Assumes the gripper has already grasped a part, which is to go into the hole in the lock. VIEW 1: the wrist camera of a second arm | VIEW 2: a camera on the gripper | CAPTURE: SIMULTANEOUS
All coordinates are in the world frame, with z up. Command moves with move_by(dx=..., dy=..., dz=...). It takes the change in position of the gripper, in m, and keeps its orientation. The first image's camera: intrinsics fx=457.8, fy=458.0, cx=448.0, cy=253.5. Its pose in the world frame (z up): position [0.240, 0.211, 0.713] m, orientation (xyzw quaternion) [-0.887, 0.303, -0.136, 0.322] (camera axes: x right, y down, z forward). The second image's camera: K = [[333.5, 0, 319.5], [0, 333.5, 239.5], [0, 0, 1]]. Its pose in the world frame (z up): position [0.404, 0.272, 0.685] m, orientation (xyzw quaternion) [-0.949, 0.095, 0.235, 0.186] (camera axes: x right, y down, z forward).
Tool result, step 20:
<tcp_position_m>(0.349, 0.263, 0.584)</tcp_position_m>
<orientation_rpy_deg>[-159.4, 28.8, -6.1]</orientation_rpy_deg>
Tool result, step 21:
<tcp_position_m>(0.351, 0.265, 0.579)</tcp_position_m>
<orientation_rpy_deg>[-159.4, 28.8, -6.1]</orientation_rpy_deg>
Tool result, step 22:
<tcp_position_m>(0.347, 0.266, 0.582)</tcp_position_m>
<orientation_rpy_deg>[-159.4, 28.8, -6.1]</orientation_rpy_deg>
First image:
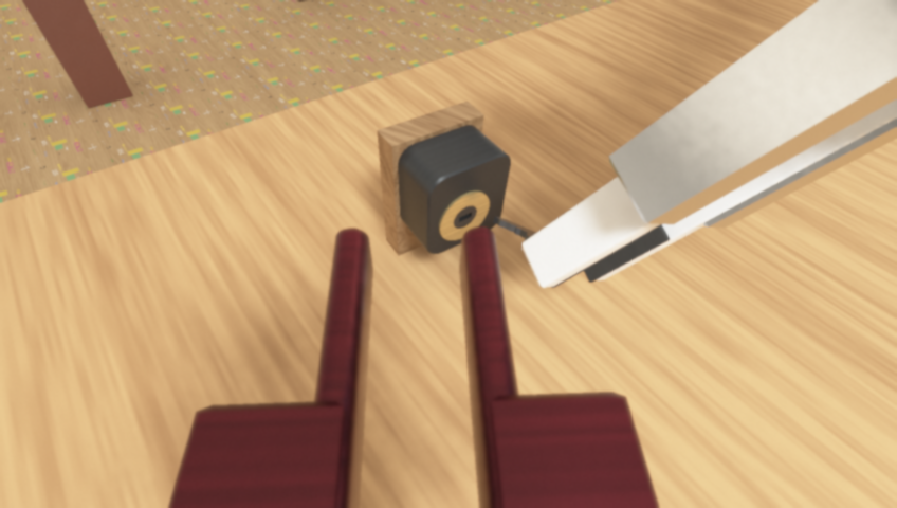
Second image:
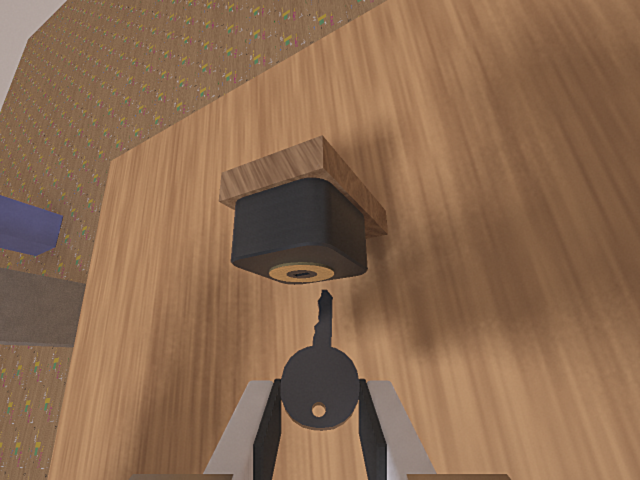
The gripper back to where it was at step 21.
move_by(dx=0.004, dy=-0.001, dz=-0.003)

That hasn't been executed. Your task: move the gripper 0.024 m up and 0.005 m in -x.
move_by(dx=-0.005, dy=0.000, dz=0.024)
